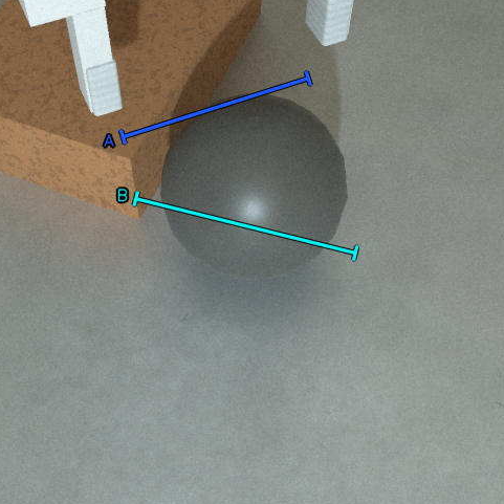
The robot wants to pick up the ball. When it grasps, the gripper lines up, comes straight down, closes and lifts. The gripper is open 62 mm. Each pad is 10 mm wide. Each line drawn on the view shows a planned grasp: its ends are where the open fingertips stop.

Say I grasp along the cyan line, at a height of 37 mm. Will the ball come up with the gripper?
No.
